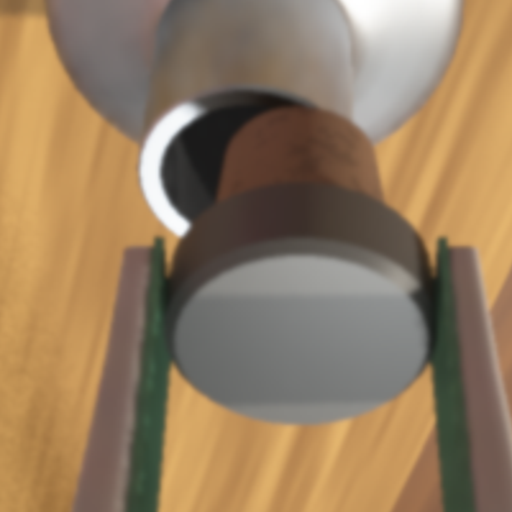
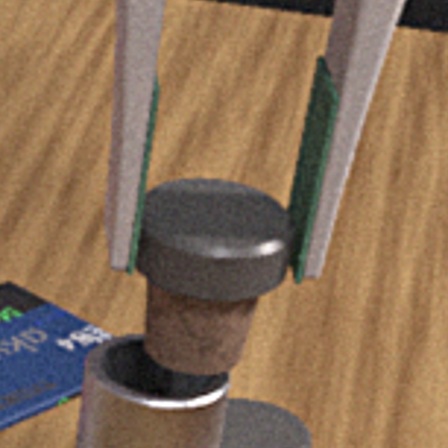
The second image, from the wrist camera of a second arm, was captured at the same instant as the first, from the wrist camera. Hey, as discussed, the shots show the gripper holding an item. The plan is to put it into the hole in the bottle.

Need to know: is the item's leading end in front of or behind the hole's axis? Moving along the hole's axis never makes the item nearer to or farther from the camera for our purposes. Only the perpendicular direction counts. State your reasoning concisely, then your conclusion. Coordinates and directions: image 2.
Image 2: leading end at (193, 348), hole at (158, 367)
Image 1: leading end at (301, 165), hole at (246, 176)
Let g be the gap along the axis, d the offset away from image 2's camera, and s the offset to the right in image 2
s ≈ 4.8 mm
In image 2 it looks 3.5 mm out along the axis: 0.88 g + 0.48 d = 3.5
In image 1 it looks -1.3 mm out along the axis: 0.62 g - 0.77 d + 0.1 s = -1.3
Solving: g = 1.9 mm, d = 3.8 mm
Answer: Behind

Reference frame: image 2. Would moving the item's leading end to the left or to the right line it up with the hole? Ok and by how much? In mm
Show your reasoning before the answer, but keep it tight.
Leading end at (193, 348), hole at (158, 367)
Gap along the axis ≈ 2.0 mm
Pushed straight in, it lands at (191, 359)
Its miss has a component of 31.9 px to the right
Scale that way ≈ 6.67 px/mm
Offset = 31.9 / 6.67 = 4.8 mm
Answer: 4.8 mm left

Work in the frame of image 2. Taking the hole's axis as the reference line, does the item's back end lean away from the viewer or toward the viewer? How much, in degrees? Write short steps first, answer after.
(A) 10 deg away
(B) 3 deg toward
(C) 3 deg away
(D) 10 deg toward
Leading end at (193, 348)
20 mm back along its center line: (212, 231)
If it were straight, that would be at (211, 228)
The difference has a component of 3.0 px toward the viewer
At about 2.89 px/mm, that's 3.0 / 2.89 = 1.0 mm
Its back end leans asin(1.0 / 20) = 3° that way, so its leading end points away from the viewer
Answer: B
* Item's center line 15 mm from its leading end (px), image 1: (300, 276)
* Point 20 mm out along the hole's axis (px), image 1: (240, 316)
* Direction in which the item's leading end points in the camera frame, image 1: [0.00, -0.66, 0.75]
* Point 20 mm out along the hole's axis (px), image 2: (175, 247)
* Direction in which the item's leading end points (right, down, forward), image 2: [-0.05, 0.82, 0.57]
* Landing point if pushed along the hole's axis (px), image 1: (301, 153)
